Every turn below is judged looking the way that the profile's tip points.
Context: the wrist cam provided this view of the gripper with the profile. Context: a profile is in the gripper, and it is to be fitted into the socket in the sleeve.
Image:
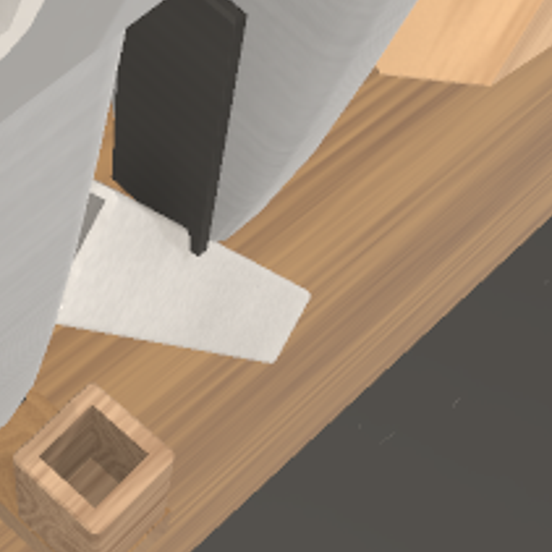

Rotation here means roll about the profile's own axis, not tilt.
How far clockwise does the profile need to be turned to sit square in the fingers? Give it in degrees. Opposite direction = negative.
15
